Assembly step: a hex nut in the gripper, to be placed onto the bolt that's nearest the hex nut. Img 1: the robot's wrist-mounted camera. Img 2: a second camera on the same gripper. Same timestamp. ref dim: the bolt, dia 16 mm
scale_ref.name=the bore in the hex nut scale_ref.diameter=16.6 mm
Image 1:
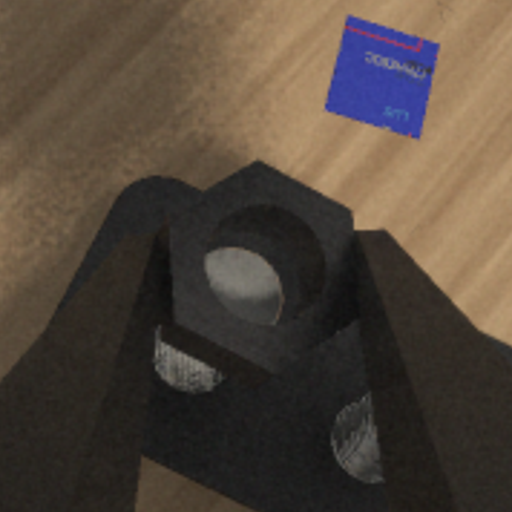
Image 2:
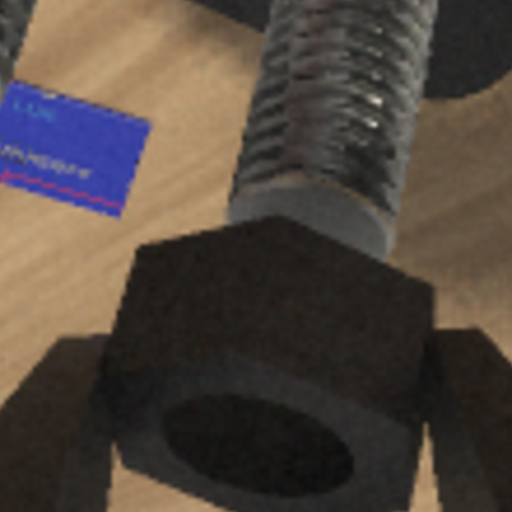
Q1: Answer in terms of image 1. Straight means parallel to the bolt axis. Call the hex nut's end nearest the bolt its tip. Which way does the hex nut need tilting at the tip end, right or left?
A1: Right
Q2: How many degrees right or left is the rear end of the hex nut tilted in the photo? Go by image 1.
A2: 2° right.
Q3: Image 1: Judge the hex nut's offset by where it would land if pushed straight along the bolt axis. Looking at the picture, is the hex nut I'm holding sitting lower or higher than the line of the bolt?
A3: lower
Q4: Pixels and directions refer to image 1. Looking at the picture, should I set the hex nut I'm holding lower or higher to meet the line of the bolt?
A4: higher
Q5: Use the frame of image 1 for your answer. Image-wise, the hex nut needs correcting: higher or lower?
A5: Higher
